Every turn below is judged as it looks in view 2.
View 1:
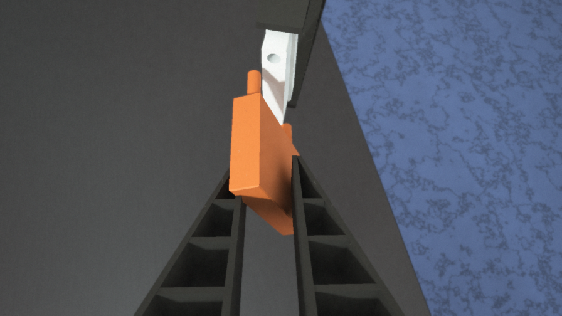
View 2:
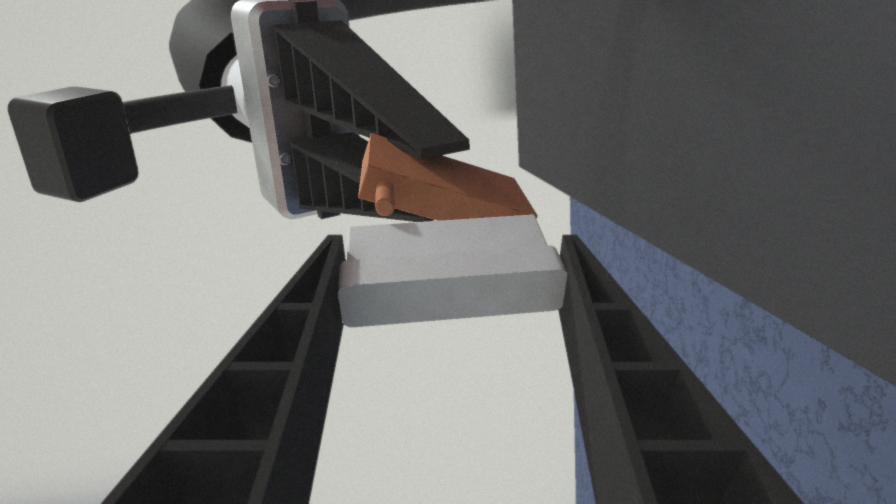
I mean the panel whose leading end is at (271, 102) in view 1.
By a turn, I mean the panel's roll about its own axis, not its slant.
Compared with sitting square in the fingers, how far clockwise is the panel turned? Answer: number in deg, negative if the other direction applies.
20.6

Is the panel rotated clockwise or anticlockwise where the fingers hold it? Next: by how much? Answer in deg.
Clockwise, 20.6°
